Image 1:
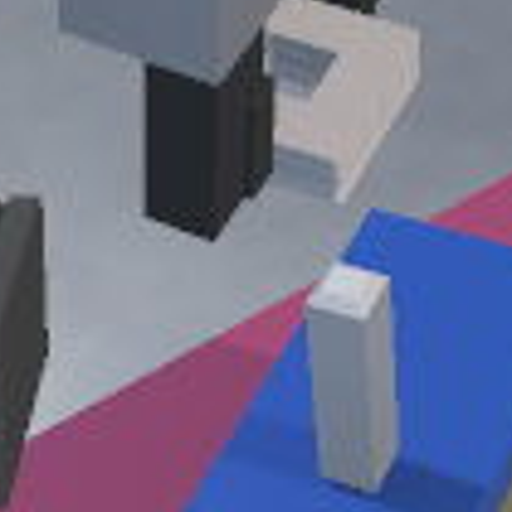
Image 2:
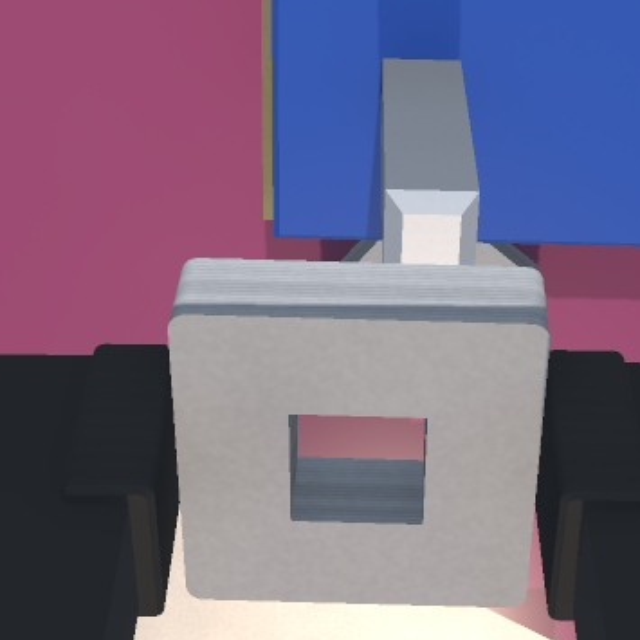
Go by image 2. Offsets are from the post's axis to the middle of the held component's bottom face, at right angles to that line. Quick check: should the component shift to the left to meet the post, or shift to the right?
It should shift to the right.
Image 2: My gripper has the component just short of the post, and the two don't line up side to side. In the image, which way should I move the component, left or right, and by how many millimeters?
Right, 7.3 mm
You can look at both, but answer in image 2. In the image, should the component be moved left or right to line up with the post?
Right
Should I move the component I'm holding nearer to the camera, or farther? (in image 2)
I should move it farther.
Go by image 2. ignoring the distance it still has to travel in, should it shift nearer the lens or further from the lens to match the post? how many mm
further from the lens, 4.1 mm
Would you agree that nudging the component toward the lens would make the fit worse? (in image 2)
Yes
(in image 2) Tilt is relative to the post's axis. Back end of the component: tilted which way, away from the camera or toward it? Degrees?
Away from the camera, 5°
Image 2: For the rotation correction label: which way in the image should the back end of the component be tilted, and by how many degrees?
Right, 2°
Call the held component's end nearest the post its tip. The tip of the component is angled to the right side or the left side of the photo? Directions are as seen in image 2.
It is angled to the right side.
